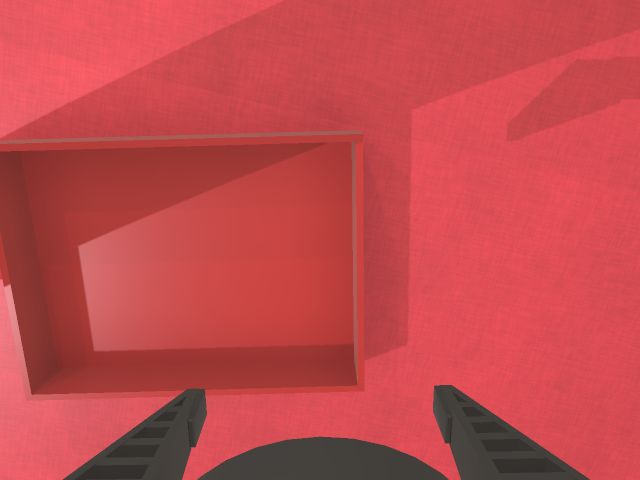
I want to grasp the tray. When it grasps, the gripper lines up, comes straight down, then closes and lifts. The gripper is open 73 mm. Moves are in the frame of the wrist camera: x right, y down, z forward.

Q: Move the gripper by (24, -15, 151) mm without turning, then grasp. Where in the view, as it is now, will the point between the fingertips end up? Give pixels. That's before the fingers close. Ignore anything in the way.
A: (358, 300)

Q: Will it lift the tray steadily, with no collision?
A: Yes.
